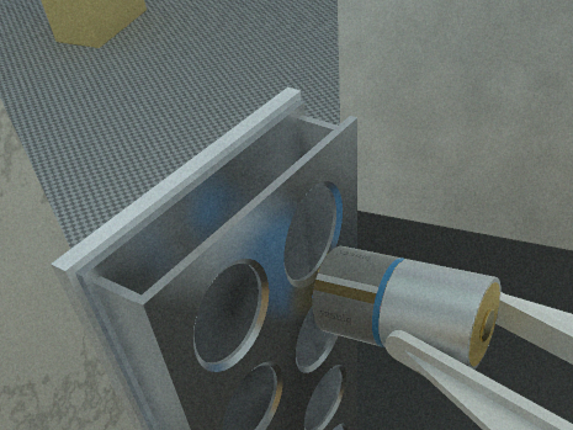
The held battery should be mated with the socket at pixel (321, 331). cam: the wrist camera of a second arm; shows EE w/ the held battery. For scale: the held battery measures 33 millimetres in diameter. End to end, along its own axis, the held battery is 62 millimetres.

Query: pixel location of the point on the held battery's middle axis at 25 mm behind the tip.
(392, 303)

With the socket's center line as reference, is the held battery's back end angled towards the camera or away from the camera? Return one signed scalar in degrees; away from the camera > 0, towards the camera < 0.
-3

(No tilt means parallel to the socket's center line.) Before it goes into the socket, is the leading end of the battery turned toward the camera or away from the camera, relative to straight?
away

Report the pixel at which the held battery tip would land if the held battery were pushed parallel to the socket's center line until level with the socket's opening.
(324, 285)

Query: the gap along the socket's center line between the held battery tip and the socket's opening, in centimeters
0.44

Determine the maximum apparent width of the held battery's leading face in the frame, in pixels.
87

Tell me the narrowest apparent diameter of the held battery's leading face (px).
39

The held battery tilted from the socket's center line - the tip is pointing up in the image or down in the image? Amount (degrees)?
8 deg down

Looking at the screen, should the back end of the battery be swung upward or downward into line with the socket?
downward

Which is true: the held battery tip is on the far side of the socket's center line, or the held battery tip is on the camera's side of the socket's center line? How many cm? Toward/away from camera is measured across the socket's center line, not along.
1.33 cm to the camera's side

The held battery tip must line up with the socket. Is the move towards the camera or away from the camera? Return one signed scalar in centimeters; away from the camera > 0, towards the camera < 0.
1.33

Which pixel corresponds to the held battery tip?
(333, 289)
